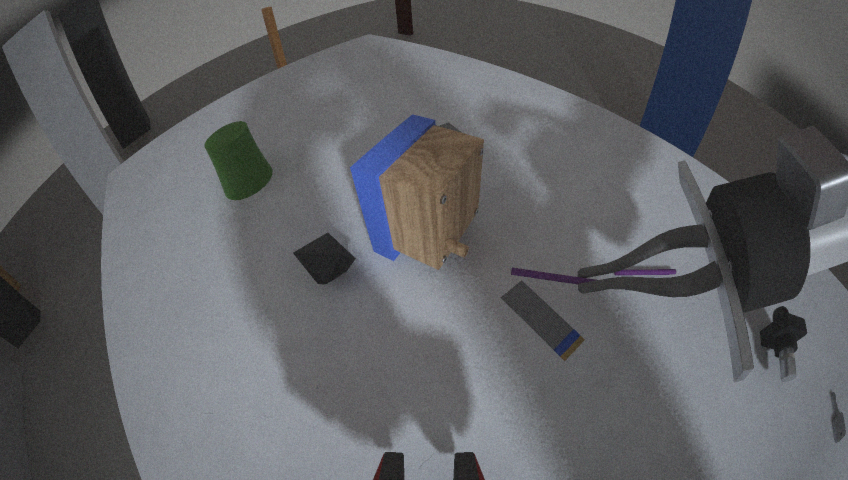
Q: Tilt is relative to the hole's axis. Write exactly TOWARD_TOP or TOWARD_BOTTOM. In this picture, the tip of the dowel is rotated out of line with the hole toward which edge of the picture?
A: TOWARD_BOTTOM
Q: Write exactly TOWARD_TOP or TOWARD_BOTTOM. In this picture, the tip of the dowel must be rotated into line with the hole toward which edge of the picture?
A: TOWARD_TOP
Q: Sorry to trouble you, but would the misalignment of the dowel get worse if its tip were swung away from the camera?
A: No
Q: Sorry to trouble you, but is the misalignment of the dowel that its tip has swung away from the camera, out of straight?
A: No
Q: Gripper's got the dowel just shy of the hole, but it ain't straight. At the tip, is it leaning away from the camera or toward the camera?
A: Toward
